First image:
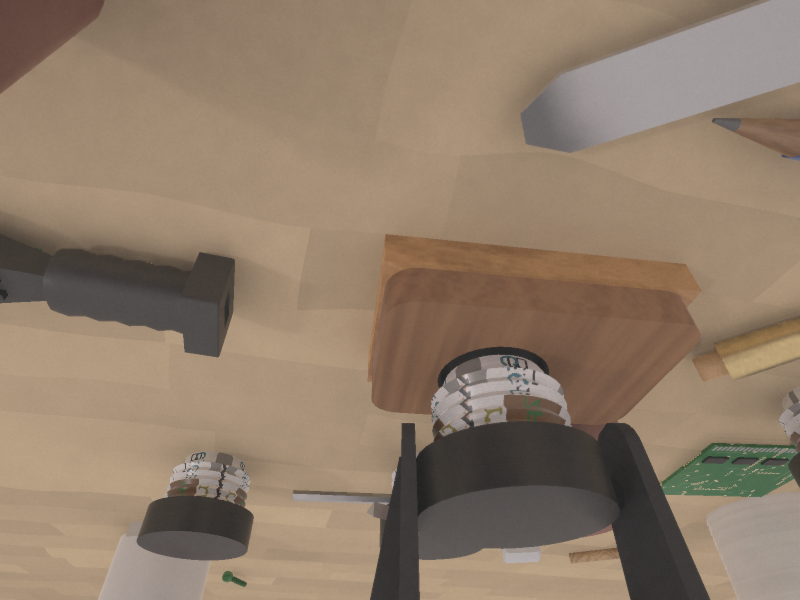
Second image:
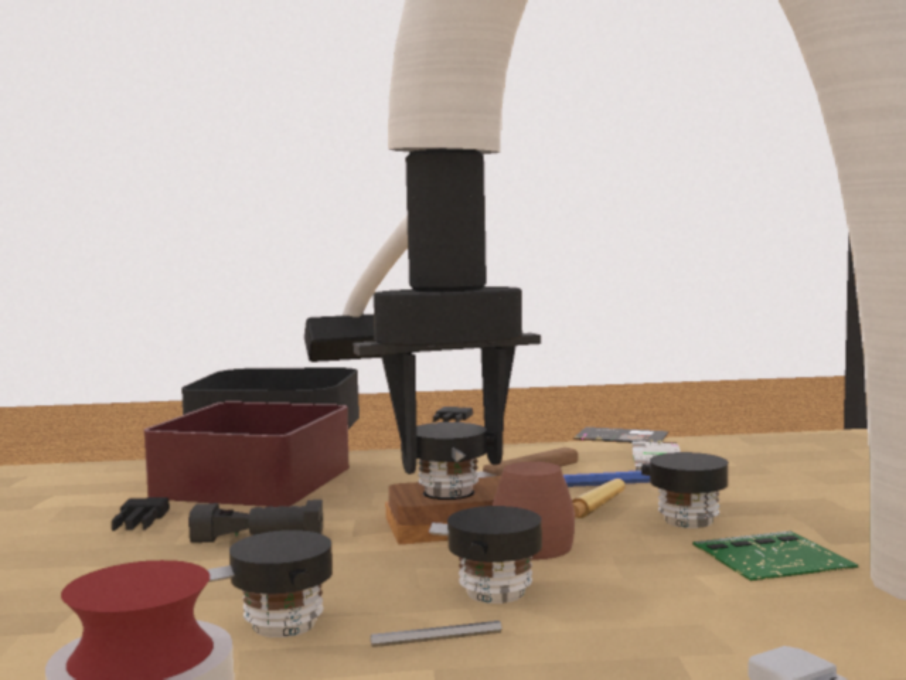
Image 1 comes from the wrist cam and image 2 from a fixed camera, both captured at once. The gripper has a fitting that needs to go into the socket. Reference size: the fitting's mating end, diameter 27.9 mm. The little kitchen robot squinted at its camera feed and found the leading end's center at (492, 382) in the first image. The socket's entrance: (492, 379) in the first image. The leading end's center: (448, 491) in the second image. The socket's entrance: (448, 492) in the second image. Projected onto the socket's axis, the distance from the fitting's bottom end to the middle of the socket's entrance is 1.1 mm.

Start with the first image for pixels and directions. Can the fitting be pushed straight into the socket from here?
Yes. It's lined up and straight, so slide it straight in.

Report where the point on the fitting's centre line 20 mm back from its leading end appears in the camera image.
(504, 453)

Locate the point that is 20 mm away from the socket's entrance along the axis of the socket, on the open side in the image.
(503, 448)

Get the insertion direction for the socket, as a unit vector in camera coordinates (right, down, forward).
[0.00, -0.74, 0.67]

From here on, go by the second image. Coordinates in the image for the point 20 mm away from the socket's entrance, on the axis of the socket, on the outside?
(448, 458)

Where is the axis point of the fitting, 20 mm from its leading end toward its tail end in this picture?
(448, 457)

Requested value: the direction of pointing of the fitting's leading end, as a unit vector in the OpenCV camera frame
[0.02, 0.99, 0.12]

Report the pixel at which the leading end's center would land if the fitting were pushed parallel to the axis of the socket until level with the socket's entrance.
(448, 492)

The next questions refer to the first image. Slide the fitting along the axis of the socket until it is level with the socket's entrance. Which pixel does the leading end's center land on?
(492, 379)

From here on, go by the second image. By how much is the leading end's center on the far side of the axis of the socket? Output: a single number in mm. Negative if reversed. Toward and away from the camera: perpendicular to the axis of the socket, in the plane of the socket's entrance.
0
